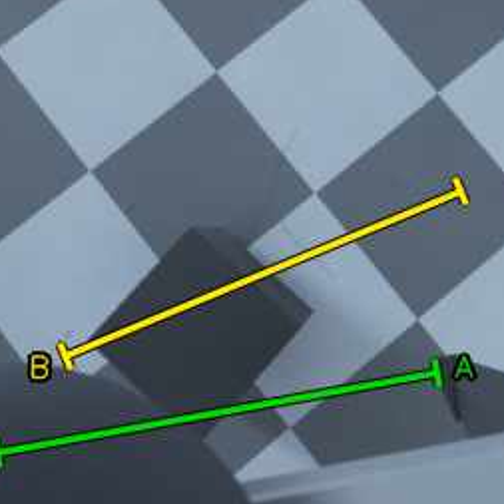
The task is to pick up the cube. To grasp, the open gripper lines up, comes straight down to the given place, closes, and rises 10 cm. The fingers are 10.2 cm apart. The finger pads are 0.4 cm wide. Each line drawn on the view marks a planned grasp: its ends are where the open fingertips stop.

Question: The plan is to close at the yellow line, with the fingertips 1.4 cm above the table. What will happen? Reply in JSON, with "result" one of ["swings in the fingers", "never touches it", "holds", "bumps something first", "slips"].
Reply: {"result": "holds"}
